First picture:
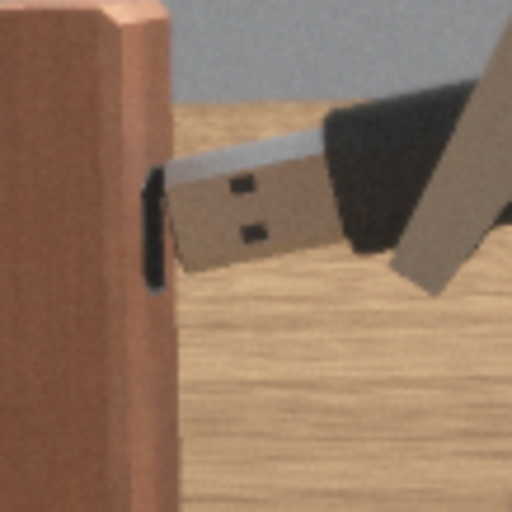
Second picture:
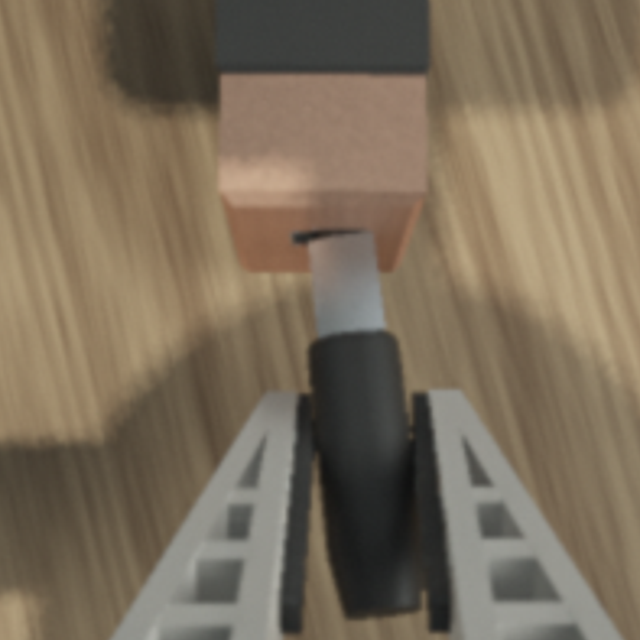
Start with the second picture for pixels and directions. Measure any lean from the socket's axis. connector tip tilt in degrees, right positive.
-6

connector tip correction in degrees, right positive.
6

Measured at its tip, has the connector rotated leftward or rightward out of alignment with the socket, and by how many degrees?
Leftward, 6°

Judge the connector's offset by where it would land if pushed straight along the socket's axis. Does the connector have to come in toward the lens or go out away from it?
out

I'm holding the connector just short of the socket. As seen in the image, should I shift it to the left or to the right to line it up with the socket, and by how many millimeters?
To the left, 1.6 mm

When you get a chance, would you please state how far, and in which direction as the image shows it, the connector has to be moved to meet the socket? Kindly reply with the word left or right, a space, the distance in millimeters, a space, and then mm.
left 1.6 mm

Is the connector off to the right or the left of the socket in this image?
The right

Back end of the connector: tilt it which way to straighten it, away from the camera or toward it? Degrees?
Away from the camera, 12°

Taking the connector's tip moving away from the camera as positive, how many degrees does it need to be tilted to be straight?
-12°
